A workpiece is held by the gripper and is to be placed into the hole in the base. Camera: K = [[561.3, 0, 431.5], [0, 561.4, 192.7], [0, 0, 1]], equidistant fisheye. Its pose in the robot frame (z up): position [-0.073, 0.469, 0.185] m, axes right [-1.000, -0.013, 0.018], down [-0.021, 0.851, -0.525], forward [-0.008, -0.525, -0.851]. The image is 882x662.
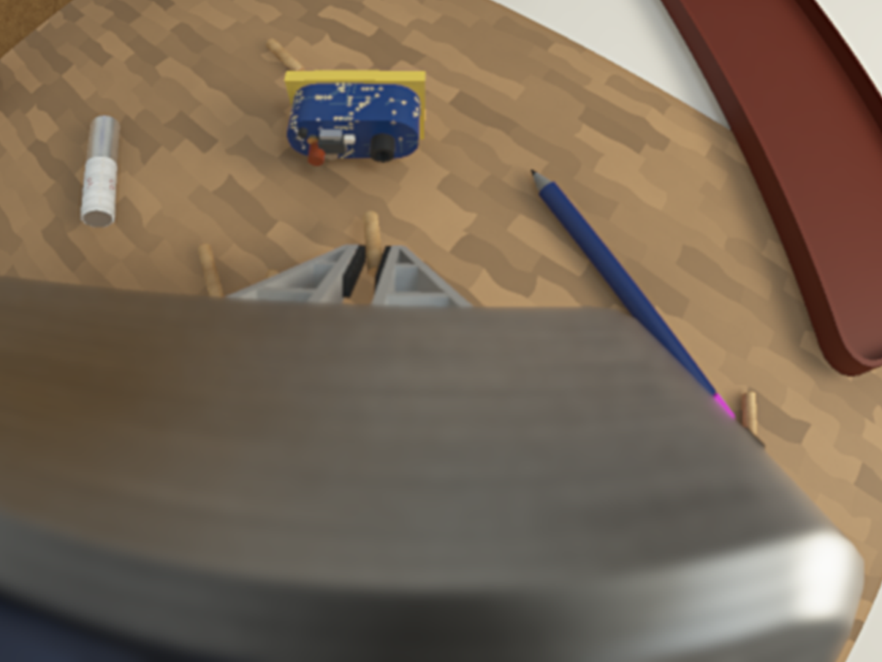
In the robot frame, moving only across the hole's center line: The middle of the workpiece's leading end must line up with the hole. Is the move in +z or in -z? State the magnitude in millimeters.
+z, 6 mm
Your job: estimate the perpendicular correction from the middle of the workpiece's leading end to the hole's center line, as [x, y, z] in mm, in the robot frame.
[-3.1, 0.0, 5.8]
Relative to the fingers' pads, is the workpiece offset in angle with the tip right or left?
left
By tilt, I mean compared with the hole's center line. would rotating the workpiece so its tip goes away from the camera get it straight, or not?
no
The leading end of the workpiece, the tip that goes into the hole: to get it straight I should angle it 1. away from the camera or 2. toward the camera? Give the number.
2
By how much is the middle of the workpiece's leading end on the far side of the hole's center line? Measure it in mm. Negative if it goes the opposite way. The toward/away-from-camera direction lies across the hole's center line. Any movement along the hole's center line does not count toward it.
6
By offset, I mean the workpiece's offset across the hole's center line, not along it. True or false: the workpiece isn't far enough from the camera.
False
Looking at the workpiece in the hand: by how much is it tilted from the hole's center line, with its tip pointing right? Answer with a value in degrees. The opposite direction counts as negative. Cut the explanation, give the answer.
-7
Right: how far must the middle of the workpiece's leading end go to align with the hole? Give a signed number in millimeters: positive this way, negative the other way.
2
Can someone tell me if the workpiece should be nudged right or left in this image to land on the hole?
It should be nudged right.
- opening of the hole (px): [381, 155]
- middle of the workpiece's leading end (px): [370, 216]
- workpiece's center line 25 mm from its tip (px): [375, 266]
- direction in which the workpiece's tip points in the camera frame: [-0.15, -0.60, 0.79]
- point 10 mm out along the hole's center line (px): [380, 179]
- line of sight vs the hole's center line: 55 degrees
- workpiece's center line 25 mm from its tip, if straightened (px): [365, 283]
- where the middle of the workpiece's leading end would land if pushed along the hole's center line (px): [374, 164]
